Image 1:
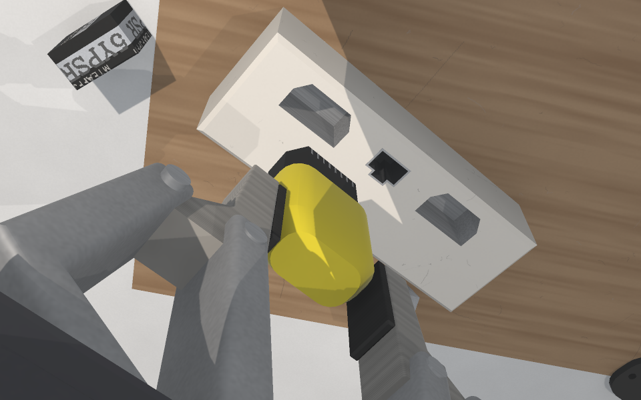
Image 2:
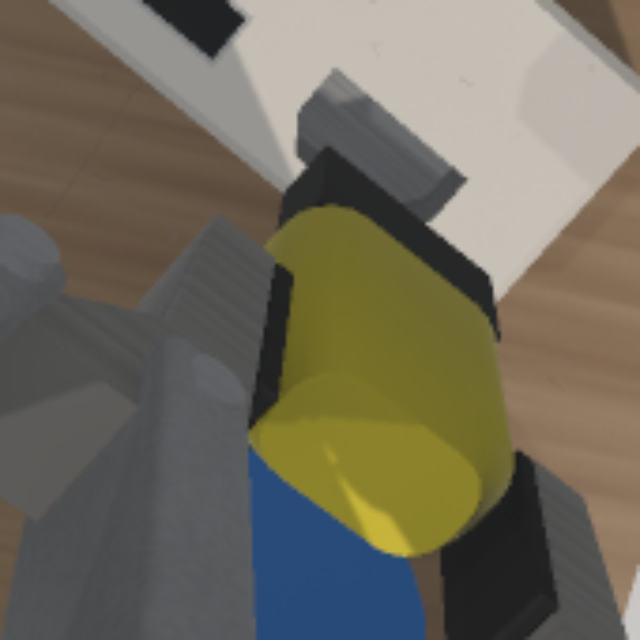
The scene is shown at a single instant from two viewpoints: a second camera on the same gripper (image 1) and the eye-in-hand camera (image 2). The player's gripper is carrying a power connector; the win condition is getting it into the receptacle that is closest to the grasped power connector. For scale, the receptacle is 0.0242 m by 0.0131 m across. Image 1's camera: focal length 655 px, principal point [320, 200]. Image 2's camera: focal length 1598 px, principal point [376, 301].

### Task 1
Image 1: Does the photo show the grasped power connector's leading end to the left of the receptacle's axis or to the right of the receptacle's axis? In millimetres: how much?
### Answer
right, 0.3 mm
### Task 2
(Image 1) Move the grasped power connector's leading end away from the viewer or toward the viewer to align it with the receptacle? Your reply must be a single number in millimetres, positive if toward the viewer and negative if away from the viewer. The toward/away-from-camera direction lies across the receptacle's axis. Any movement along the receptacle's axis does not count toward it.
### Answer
-1.6
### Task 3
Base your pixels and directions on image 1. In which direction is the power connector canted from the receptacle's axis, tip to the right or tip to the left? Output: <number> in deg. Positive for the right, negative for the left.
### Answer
-1
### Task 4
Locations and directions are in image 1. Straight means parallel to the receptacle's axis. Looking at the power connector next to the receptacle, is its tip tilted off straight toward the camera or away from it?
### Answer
Its tip is tilted off away from the camera.
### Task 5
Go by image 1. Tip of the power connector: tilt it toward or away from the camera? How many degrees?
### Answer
Toward, 8°
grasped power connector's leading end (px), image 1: [317, 181]
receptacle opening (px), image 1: [319, 113]
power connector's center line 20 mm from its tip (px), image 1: [316, 212]
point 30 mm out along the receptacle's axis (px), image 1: [317, 156]
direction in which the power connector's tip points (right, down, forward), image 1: [0.00, -0.40, 0.92]
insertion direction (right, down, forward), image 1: [0.02, -0.53, 0.85]
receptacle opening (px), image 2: [371, 159]
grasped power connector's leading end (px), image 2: [373, 250]
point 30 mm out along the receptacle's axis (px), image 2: [374, 203]
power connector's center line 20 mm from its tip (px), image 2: [372, 325]
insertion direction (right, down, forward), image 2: [-0.01, -0.26, 0.96]
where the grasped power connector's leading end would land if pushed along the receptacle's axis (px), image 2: [369, 170]
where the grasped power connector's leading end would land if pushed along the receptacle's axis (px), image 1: [320, 109]
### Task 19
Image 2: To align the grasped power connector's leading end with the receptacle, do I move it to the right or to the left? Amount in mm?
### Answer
right, 0.4 mm
